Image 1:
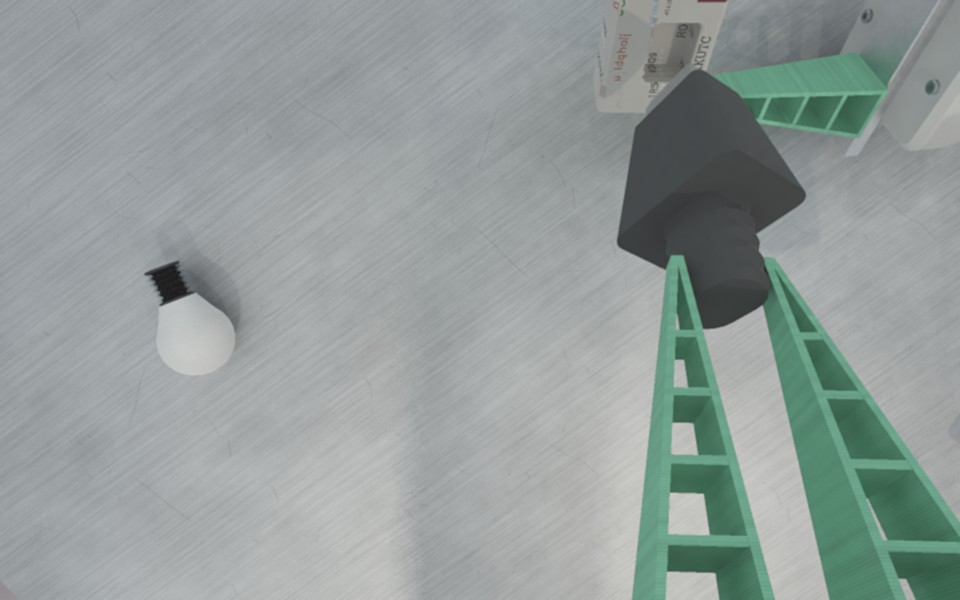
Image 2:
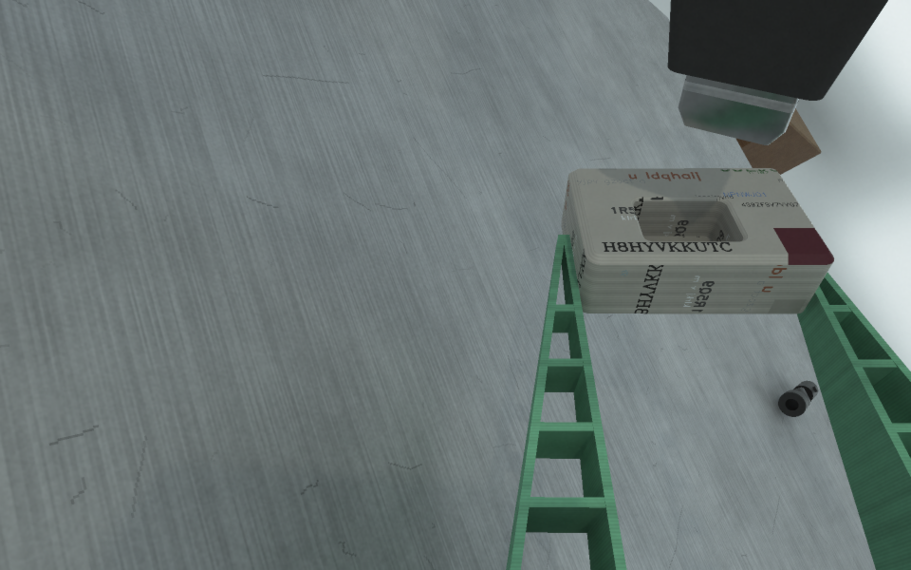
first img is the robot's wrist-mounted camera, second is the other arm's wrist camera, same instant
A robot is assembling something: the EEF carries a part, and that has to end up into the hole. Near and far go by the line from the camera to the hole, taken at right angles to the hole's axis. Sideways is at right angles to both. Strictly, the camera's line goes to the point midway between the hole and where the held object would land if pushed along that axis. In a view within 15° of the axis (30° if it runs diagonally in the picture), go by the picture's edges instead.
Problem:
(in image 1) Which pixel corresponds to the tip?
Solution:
(681,90)
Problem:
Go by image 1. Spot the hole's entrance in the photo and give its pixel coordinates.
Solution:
(671,55)
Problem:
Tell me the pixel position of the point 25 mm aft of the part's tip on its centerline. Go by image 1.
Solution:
(692,149)
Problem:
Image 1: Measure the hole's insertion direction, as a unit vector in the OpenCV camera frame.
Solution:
[0.03, -0.81, 0.58]
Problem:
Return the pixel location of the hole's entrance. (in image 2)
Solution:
(687,218)
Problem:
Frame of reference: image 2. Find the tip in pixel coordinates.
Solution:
(730,124)
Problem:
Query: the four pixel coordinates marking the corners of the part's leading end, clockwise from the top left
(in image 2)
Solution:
(696,105), (778,123), (768,146), (683,125)
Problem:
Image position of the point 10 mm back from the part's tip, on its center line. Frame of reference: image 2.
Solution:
(748,72)
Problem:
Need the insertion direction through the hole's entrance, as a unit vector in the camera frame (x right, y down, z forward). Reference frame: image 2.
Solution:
[0.01, 0.70, 0.71]
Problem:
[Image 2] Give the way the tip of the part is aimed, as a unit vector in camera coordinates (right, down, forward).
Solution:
[0.01, 0.73, 0.68]
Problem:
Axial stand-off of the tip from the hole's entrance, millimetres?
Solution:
22 mm
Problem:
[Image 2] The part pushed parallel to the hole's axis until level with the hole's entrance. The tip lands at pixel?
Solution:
(698,215)
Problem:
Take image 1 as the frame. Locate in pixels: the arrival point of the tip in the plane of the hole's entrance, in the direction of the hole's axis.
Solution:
(669,47)
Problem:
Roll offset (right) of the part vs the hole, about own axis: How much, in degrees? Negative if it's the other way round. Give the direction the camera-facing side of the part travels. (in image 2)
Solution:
-31
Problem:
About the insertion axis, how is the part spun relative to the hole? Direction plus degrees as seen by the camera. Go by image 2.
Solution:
CW 31°
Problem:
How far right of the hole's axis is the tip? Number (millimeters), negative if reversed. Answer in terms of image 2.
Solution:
2
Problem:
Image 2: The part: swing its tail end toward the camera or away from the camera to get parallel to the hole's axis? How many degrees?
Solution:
2° toward
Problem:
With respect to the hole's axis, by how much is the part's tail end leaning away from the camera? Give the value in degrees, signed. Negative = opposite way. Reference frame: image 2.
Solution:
2
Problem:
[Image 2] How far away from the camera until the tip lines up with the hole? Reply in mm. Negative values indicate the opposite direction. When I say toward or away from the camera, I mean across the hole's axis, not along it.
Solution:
-2
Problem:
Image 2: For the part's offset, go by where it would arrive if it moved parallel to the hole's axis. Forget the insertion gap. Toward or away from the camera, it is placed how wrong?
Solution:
Too far away from the camera
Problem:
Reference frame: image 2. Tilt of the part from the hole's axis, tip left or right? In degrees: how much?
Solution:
1° right
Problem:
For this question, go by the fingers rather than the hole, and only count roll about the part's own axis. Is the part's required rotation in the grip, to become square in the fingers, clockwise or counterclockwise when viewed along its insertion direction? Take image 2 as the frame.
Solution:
Counterclockwise
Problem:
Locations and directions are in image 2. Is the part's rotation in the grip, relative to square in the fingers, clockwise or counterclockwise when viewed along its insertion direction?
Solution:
Clockwise
